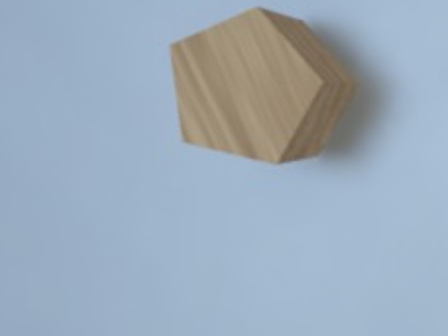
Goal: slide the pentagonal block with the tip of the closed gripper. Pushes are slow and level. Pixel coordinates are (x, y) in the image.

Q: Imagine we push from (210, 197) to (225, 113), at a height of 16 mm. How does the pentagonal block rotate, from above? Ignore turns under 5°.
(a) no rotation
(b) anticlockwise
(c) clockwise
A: c
